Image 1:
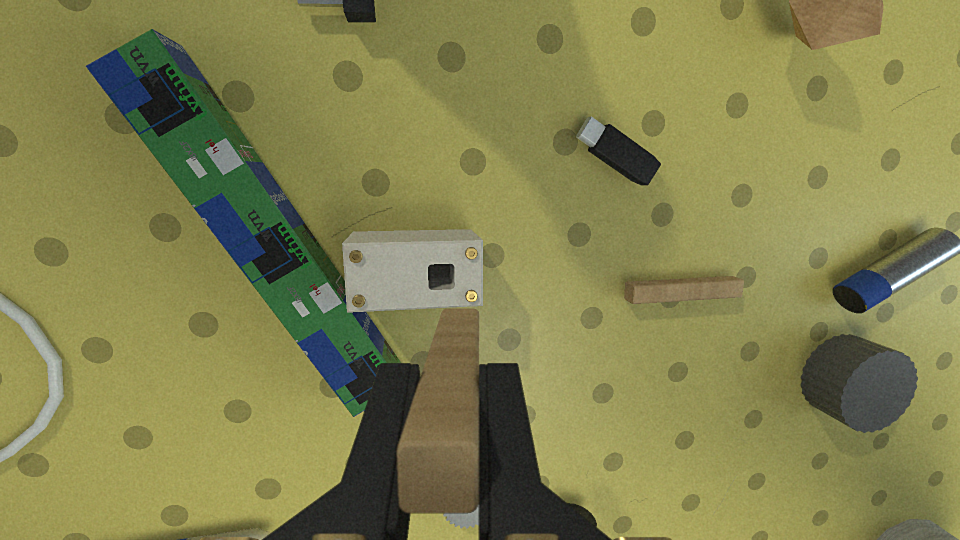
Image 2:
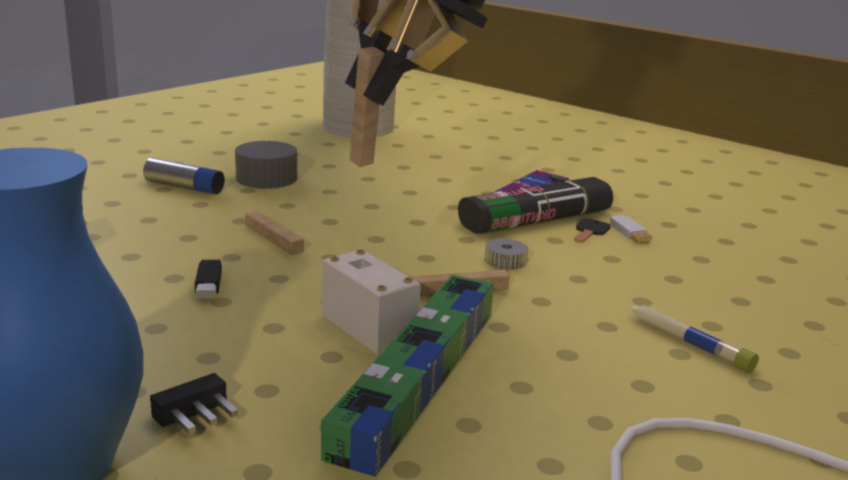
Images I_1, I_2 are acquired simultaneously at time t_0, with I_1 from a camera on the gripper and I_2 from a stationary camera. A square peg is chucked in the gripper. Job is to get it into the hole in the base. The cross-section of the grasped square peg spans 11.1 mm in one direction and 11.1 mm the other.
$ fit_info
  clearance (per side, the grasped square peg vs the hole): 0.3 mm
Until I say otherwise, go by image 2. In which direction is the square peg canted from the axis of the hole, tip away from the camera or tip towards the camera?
away
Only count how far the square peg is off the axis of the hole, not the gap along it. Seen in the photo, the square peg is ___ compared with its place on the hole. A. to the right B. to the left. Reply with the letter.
B
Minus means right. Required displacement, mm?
-0.9 mm
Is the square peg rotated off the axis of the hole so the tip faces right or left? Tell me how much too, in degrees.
left, 3°
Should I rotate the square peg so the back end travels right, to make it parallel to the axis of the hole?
no
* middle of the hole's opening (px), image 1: (441, 276)
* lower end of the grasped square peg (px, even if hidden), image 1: (460, 326)
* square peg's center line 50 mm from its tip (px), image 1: (448, 411)
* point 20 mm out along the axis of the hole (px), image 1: (445, 288)
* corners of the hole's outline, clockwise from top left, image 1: (427, 264), (454, 263), (454, 289), (428, 290)
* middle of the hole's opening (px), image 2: (360, 263)
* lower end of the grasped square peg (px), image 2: (361, 162)
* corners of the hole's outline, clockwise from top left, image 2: (347, 262), (362, 258), (373, 265), (358, 269)
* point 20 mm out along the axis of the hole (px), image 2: (361, 234)
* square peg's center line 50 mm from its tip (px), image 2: (368, 83)
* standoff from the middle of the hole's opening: 0.0663 m
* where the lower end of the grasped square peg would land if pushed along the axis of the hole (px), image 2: (359, 263)
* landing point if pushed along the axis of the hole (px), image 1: (442, 275)
